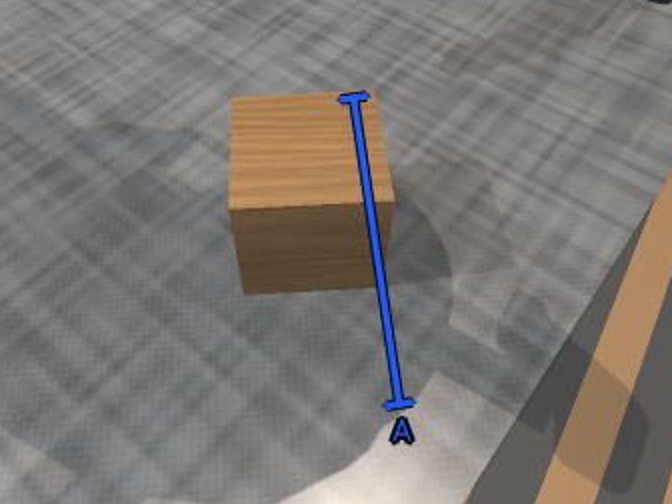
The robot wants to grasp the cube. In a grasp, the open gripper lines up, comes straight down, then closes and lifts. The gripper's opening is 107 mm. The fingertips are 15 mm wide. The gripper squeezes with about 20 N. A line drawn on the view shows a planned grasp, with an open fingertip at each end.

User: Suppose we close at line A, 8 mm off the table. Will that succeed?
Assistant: Yes
